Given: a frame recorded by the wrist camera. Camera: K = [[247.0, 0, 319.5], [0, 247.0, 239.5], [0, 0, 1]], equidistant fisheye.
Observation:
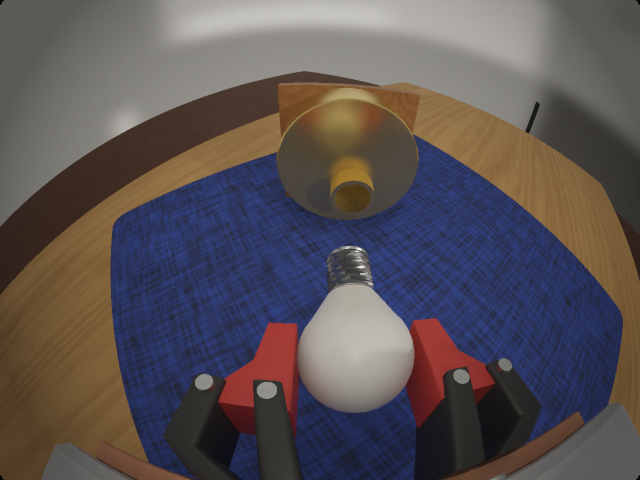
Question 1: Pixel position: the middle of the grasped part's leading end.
(348, 258)
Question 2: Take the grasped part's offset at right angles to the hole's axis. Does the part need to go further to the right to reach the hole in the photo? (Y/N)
Y
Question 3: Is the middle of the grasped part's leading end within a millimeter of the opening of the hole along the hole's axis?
no
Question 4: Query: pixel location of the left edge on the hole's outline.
(334, 200)
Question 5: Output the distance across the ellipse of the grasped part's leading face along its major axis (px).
39 px
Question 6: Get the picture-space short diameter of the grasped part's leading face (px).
24 px
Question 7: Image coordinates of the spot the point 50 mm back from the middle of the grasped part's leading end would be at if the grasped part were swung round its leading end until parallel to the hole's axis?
(352, 392)
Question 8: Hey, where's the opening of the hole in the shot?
(352, 199)
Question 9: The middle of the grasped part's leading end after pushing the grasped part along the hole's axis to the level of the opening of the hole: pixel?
(344, 198)
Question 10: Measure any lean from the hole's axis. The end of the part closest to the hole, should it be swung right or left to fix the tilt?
It should be swung right.
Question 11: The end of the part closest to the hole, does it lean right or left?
It leans left.
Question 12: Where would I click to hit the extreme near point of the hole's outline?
(351, 184)
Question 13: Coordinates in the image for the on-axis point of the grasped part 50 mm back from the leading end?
(357, 392)
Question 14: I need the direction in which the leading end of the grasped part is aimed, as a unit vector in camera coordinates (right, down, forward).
[0.00, -0.75, 0.66]
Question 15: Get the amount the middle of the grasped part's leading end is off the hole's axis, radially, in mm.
4.4 mm
